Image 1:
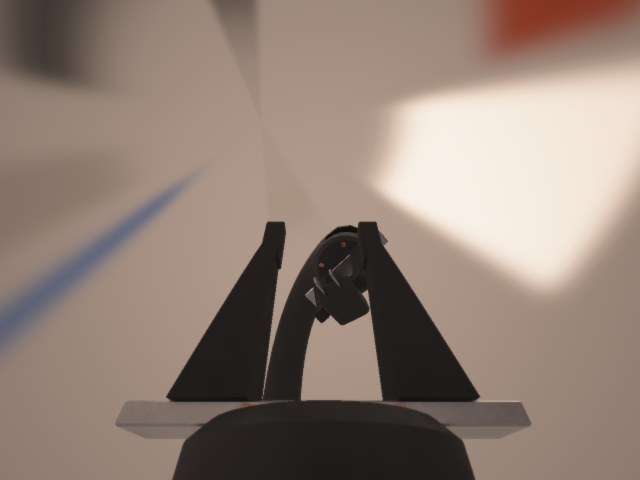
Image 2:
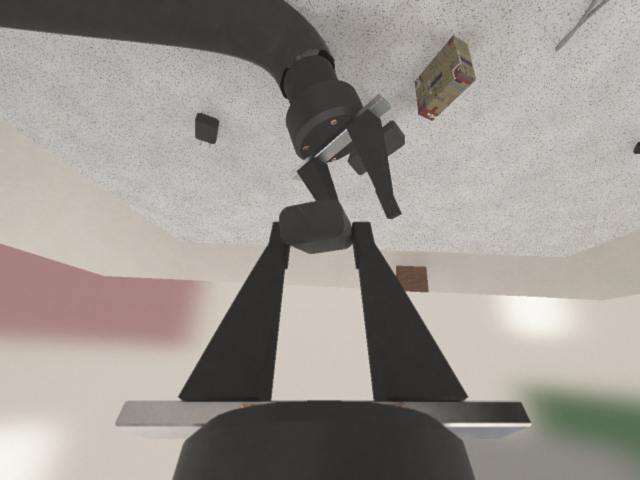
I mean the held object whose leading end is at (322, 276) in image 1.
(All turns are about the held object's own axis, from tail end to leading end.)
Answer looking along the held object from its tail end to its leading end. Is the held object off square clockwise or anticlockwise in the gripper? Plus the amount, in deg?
7° anticlockwise

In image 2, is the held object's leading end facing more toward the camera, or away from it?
Away
